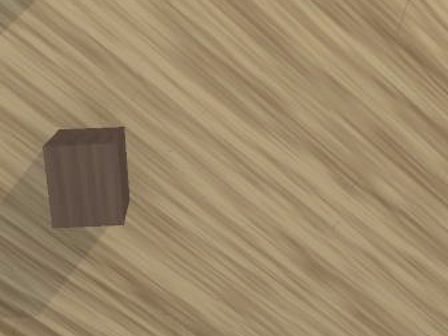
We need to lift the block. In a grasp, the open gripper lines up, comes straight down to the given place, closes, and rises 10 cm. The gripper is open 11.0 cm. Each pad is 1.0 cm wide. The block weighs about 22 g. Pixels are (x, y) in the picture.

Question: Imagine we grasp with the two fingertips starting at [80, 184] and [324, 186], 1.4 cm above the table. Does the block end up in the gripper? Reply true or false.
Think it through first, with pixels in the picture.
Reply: Way in: a finger hits the block at [69, 209].
Answer: false
